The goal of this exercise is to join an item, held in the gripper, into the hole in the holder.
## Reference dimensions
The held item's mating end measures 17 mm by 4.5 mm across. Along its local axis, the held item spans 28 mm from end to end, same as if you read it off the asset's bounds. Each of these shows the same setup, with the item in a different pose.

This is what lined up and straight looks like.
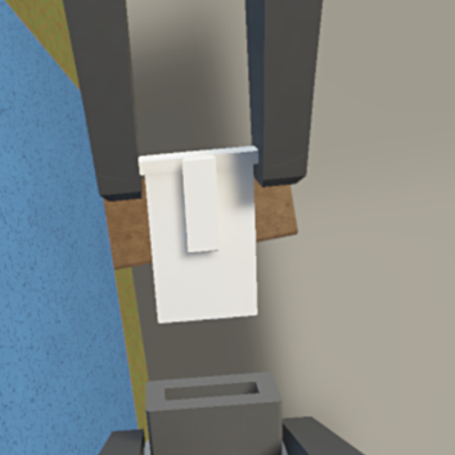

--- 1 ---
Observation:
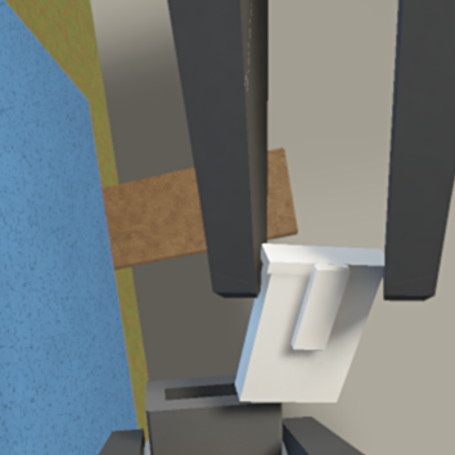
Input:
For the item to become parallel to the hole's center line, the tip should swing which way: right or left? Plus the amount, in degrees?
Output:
12.2° right
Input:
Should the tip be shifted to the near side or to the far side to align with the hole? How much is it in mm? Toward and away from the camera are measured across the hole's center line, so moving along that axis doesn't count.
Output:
5.6 mm to the far side
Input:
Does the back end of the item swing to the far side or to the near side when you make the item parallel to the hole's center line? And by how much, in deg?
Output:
12.5° to the far side
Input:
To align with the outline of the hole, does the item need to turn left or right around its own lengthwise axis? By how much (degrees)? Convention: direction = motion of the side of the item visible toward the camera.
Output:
5.2° left
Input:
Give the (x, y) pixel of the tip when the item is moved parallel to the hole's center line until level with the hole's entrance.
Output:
[284, 404]

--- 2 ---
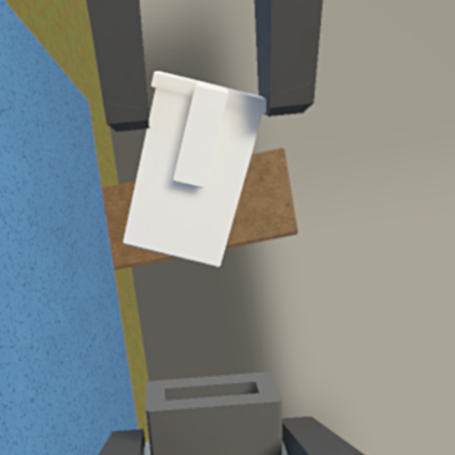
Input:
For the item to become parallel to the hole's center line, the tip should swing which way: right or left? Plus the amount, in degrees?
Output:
17.7° right
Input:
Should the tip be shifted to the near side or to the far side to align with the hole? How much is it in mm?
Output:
3.3 mm to the near side
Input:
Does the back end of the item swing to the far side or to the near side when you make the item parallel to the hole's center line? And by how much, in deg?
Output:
0.4° to the far side
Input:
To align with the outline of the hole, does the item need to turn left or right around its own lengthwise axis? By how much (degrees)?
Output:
6.3° right
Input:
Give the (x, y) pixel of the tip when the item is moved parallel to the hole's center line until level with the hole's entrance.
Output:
[182, 384]

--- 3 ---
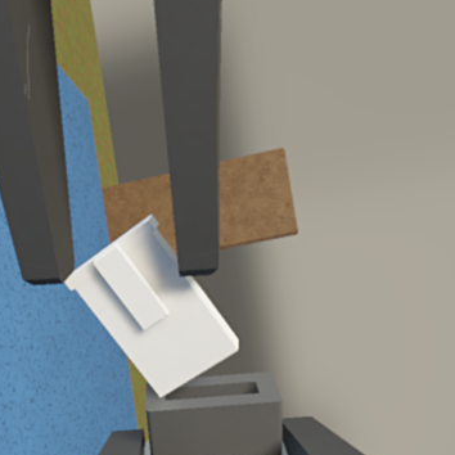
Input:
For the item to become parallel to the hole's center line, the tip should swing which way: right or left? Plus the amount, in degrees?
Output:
31.6° left
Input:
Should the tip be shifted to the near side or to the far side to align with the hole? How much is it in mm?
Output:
0.2 mm to the far side
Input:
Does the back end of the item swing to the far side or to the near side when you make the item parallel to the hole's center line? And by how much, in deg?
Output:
5.1° to the near side
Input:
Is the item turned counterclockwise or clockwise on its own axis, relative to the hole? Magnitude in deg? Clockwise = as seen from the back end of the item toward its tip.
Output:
6.5° clockwise
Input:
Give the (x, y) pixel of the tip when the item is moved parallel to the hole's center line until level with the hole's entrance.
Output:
[201, 391]

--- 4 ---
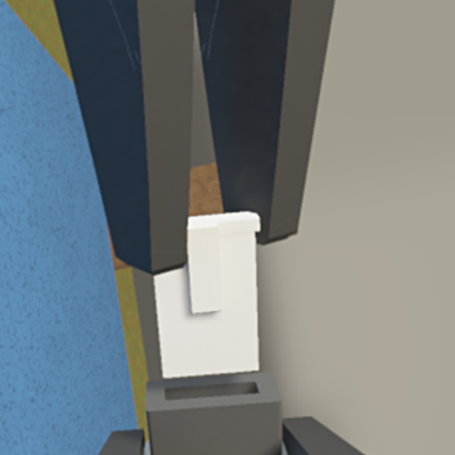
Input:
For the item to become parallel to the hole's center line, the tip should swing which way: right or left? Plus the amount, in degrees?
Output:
0.1° left
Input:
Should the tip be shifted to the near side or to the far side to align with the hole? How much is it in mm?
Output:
0.0 mm
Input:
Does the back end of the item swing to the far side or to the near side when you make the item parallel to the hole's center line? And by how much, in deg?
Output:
0.1° to the near side
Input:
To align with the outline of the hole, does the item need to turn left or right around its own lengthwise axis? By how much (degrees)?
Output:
0.0°
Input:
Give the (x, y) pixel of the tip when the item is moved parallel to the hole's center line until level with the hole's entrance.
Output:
[211, 390]

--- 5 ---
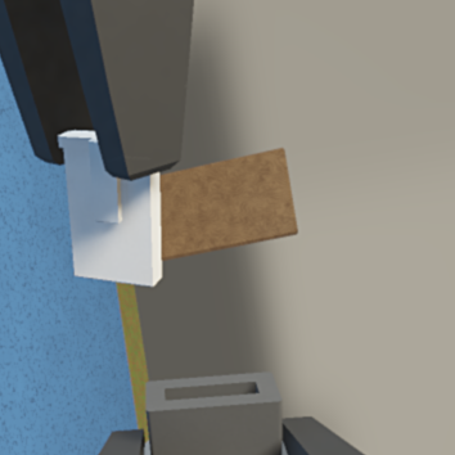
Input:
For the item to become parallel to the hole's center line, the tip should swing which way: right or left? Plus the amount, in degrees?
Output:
3.5° right
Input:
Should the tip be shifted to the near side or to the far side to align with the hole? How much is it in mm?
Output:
18.2 mm to the near side
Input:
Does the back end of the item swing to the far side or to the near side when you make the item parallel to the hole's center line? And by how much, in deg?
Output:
5.3° to the far side
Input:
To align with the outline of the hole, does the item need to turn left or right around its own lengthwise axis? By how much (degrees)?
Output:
21.8° right
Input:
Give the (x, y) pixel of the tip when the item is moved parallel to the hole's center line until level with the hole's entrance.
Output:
[126, 357]

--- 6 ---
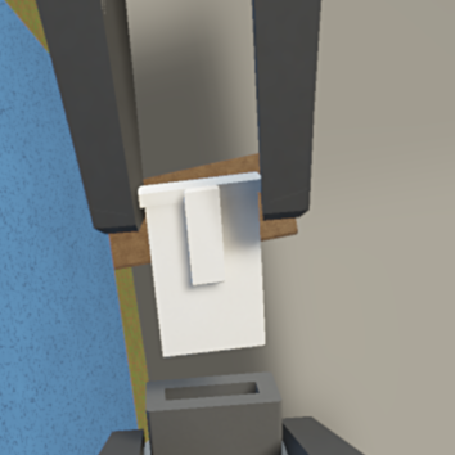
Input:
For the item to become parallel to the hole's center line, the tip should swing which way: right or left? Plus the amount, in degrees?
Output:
1.5° left
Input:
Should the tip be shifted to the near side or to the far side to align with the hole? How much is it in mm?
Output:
5.9 mm to the far side
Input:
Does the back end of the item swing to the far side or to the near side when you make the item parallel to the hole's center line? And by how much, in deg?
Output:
1.4° to the far side
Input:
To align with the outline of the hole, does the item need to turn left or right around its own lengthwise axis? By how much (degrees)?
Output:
1.4° left
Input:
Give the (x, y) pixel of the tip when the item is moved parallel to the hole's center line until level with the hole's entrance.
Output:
[216, 406]

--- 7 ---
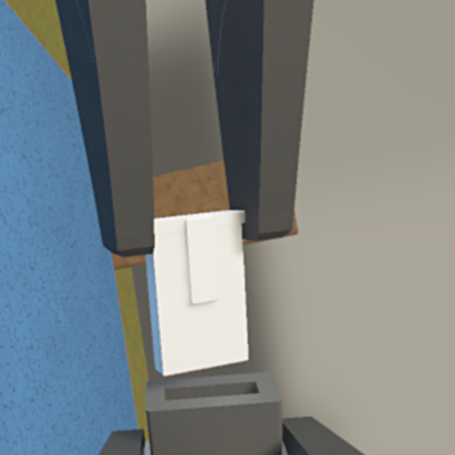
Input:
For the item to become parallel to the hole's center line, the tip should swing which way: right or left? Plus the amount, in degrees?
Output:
0.3° left
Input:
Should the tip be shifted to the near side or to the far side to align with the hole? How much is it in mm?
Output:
3.2 mm to the near side
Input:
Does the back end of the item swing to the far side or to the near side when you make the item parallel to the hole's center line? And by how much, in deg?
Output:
9.2° to the near side
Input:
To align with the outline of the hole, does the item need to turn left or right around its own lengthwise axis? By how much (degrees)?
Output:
20.8° left
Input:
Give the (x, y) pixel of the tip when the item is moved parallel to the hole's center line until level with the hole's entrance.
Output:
[202, 383]
